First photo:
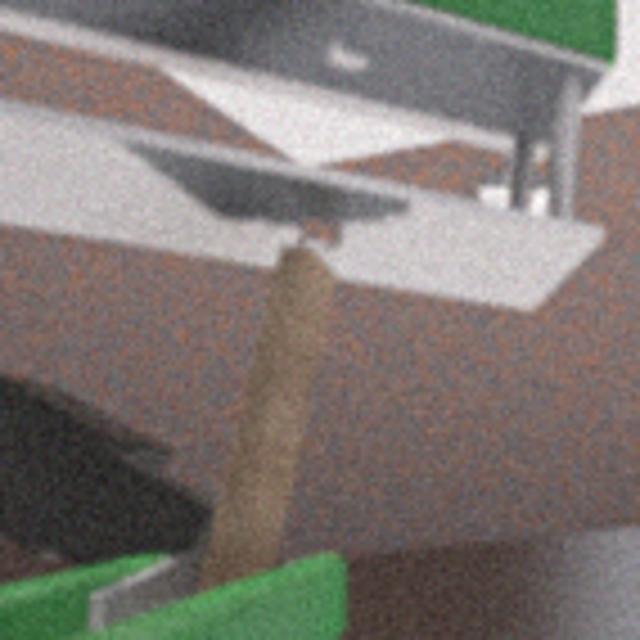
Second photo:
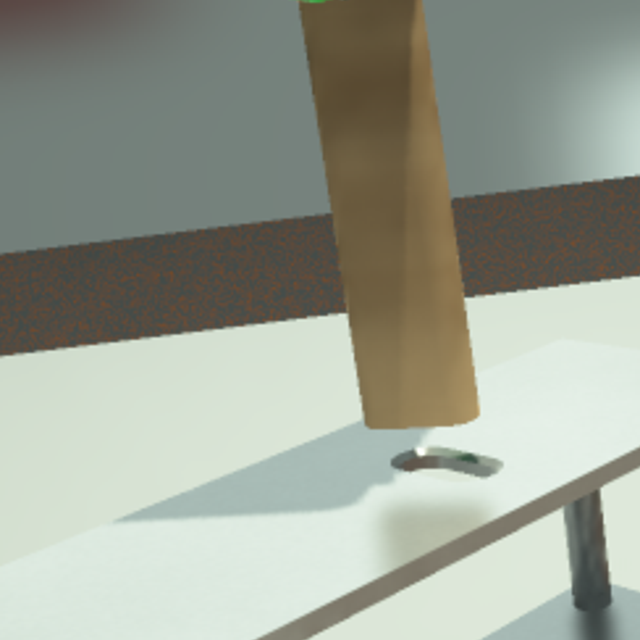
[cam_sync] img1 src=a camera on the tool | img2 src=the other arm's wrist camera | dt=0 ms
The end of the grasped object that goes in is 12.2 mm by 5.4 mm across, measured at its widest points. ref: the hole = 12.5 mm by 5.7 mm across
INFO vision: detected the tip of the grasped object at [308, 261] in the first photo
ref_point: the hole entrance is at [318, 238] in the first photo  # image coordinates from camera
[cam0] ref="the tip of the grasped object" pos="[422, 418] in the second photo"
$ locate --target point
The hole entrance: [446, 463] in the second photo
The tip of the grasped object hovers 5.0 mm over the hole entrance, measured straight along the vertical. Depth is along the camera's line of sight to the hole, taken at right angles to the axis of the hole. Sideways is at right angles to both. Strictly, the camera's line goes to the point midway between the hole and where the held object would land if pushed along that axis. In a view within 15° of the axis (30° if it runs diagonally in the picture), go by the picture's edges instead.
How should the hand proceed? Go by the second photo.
Tilt the grasped object's rear end 3° farther from the camera, pivoting on its tip. Roll it 32° clockwise, as seen from its rear end. Shift the grasped object 1.9 mm right and 0.5 mm closer to the camera. Then guide it straight in.
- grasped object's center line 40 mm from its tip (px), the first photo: [250, 521]
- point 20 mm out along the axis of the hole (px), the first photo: [299, 356]
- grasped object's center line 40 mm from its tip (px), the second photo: [365, 33]
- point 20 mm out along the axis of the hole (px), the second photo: [422, 275]
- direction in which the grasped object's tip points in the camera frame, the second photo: [0.13, 0.97, 0.20]
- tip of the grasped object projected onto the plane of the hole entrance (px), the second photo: [428, 464]
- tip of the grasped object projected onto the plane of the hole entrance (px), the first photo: [313, 232]
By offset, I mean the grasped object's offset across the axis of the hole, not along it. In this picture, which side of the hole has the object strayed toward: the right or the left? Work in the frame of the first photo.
It has strayed toward the left.
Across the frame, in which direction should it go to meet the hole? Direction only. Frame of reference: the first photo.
right
